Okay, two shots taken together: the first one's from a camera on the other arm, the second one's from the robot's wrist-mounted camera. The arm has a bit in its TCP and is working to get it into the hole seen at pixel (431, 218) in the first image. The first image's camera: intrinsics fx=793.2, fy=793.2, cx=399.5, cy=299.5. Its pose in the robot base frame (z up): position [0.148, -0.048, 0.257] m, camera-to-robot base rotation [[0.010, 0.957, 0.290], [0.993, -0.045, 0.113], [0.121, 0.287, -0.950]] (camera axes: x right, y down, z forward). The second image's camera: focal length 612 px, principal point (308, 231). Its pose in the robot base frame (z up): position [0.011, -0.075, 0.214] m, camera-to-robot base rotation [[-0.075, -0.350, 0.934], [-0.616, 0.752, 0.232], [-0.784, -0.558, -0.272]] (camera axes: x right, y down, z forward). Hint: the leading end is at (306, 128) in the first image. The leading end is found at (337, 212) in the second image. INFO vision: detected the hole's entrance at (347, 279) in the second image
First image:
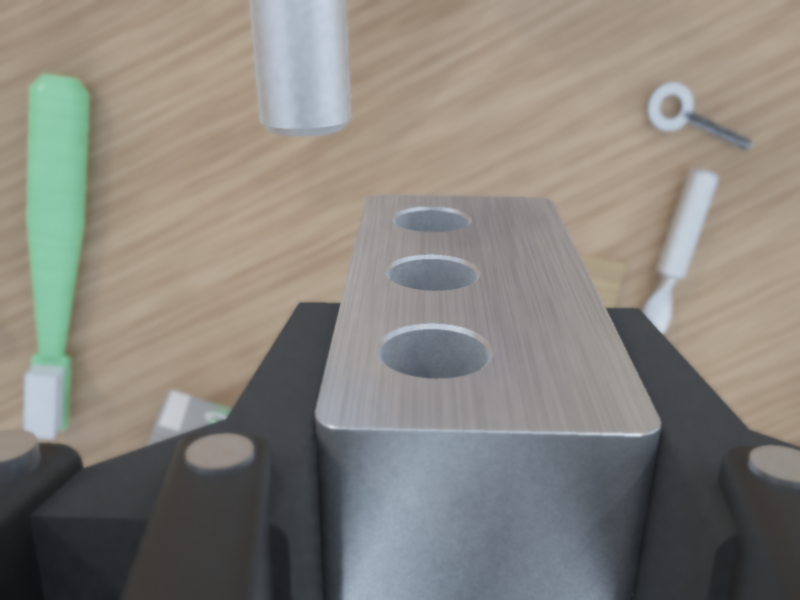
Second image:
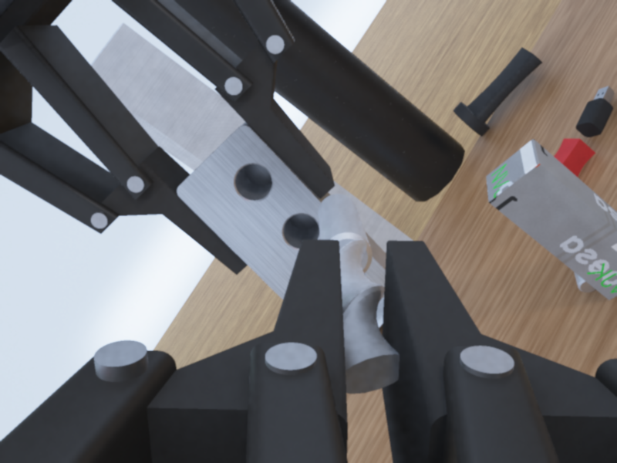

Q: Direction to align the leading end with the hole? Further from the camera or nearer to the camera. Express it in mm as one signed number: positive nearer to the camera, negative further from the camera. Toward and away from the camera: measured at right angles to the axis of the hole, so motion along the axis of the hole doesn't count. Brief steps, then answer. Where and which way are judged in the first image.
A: The first image: leading end at (306, 128), hole at (431, 218)
The second image: leading end at (337, 212), hole at (347, 279)
Let g be the gap along the axis, d the offset away from the first image's camera, and s the offset to the right in the first image
s ≈ -15.0 mm
In the first image it looks 9.3 mm out along the axis: 0.95 g + 0.32 d + 0.02 s = 9.3
In the second image it looks -0.9 mm across the axis (right is positive): 0.65 d - 0.76 s = -0.9
Solving: g = 16.5 mm, d = -18.9 mm
Final answer: -18.9
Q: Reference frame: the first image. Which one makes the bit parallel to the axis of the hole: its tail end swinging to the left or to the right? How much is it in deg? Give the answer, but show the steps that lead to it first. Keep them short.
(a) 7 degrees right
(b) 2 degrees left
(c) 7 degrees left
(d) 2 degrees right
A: Leading end at (306, 128)
10 mm back along its center line: (300, 30)
If it were straight, that would be at (302, 31)
The difference has a component of 2.7 px to the left
At about 9.81 px/mm, that's 2.7 / 9.81 = 0.3 mm
Its tail end leans asin(0.3 / 10) = 2° that way, so its leading end points to the right
Final answer: d
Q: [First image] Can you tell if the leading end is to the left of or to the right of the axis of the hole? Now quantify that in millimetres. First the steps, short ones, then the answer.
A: Leading end at (306, 128), hole at (431, 218)
Gap along the axis ≈ 16.6 mm
Pushed straight in, it lands at (312, 271)
Its miss has a component of 118.4 px to the left
Scale that way ≈ 7.87 px/mm
Offset = 118.4 / 7.87 = 15.0 mm
Final answer: 15.0 mm left
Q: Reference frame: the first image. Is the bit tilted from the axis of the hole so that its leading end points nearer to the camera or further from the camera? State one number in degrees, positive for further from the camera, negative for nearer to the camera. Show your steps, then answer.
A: If it were straight, the bit would be seen about 78° from end-on
It's seen about 79° from end-on
Its tail end leans 79 - 78 = 1° further from the camera, so its leading end points nearer to the camera
Final answer: -1
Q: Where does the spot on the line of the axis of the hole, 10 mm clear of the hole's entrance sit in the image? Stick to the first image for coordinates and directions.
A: (433, 147)
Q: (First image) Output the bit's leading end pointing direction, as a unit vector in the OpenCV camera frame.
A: [0.02, 0.92, 0.39]
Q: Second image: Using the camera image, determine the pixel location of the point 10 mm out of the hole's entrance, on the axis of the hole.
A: (348, 292)
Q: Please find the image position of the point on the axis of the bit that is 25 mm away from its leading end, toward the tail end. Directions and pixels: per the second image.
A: (343, 240)
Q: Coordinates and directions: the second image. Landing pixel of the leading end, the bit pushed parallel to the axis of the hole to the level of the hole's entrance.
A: (336, 197)
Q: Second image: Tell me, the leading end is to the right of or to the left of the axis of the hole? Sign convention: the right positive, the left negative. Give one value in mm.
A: -1.2
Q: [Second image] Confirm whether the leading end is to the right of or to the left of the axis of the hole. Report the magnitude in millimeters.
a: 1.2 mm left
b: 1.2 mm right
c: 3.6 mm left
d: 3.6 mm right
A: a
